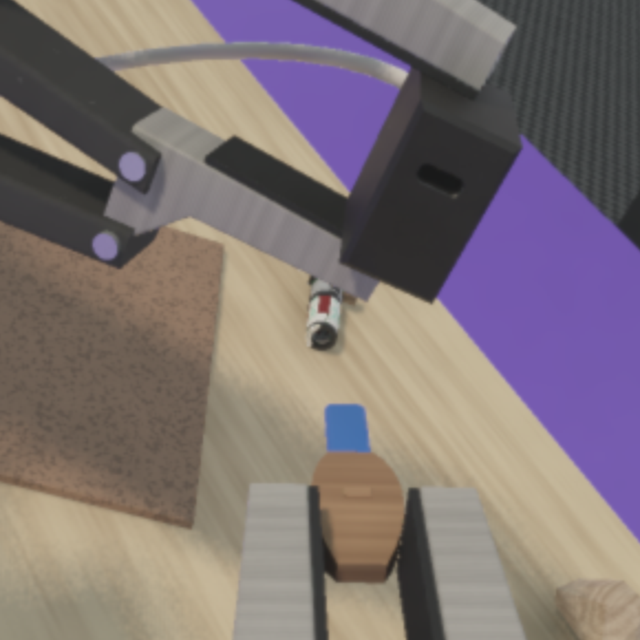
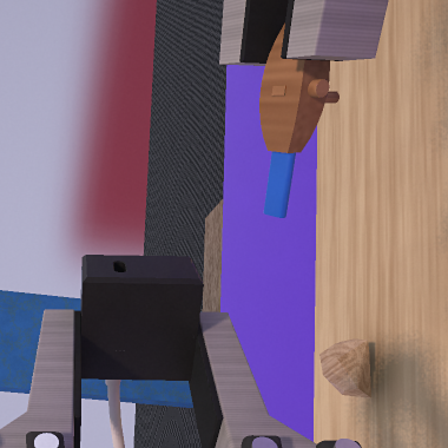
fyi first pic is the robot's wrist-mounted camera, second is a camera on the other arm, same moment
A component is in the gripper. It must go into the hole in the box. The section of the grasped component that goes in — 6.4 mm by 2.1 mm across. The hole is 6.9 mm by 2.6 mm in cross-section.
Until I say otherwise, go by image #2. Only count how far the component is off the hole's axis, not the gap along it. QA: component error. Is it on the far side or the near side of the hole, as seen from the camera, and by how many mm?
Far side, 9 mm
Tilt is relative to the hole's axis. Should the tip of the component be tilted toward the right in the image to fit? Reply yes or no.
no
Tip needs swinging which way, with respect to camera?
Away from the camera.
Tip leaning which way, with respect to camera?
Toward the camera.
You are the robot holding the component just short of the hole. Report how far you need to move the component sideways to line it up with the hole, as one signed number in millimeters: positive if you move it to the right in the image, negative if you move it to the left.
-33 mm
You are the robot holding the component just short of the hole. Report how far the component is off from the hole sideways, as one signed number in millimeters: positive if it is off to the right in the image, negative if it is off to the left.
+33 mm
